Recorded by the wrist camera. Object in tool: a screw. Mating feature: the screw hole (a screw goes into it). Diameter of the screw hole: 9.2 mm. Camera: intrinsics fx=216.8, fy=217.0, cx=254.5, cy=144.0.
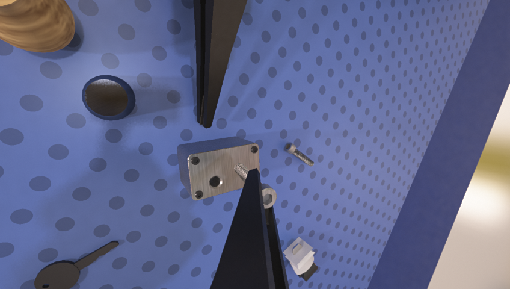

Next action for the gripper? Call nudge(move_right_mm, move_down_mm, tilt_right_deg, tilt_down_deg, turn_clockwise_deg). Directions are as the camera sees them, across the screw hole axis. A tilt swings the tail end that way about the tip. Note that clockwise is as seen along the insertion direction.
nudge(-10.3, 17.4, 8, -3, 0)

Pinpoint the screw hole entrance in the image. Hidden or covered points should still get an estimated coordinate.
(215, 182)

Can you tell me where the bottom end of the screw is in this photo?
(239, 167)

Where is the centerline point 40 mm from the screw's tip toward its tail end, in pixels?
(260, 191)

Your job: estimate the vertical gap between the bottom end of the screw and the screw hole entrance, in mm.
23.7 mm

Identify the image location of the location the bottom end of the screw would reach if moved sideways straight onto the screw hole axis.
(226, 192)

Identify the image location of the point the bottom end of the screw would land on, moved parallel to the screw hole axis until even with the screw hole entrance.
(226, 160)
